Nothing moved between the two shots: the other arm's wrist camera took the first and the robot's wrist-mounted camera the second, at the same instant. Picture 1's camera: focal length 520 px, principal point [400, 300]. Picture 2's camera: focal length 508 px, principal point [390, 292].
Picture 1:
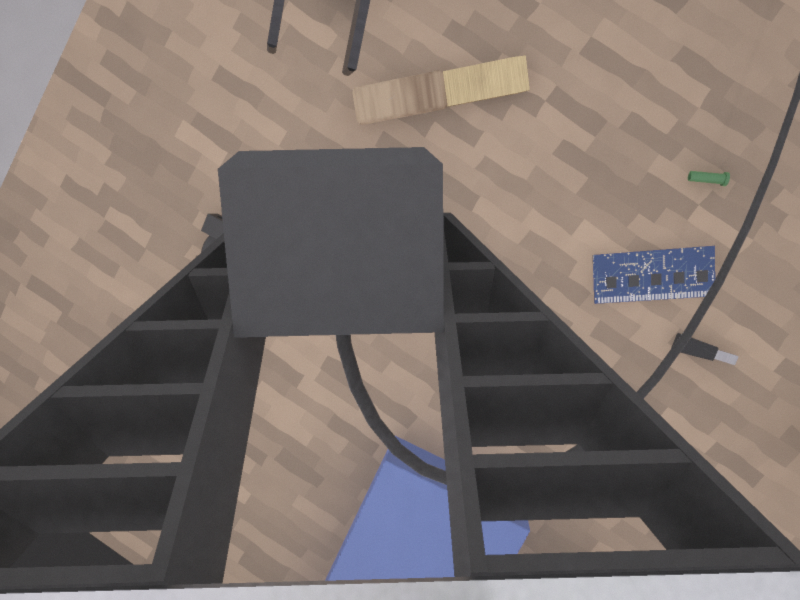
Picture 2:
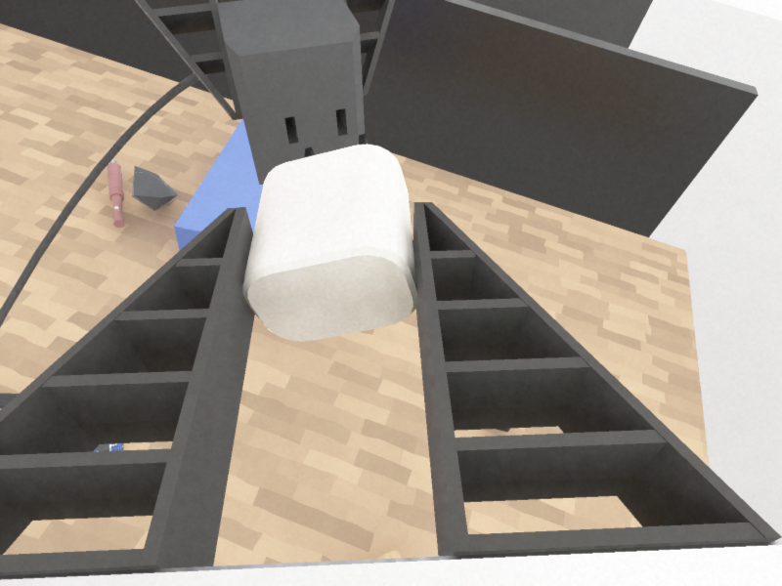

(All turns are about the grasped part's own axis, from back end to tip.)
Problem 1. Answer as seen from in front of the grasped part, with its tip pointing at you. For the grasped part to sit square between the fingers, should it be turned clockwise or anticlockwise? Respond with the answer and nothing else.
anticlockwise
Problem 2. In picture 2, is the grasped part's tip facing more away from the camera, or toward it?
away
